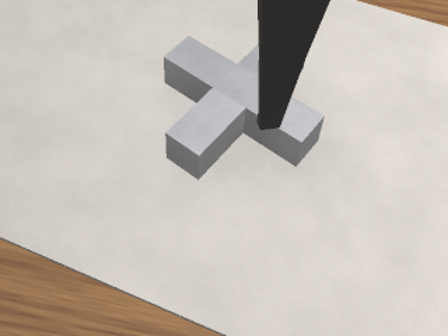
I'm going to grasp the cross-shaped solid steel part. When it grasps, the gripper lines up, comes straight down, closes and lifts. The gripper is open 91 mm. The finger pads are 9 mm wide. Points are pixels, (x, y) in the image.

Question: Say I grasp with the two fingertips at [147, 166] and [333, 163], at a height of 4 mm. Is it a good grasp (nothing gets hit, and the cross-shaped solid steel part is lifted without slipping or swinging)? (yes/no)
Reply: no
